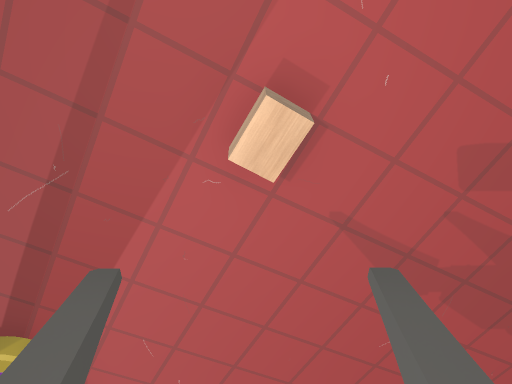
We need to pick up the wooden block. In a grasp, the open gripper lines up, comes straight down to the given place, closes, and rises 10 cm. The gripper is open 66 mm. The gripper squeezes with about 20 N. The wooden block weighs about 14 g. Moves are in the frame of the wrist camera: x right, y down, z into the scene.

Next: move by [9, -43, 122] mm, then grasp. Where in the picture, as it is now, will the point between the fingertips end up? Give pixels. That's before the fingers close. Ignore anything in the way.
[266, 155]

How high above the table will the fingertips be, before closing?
11 mm

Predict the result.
It's held firmly, and lifts cleanly.
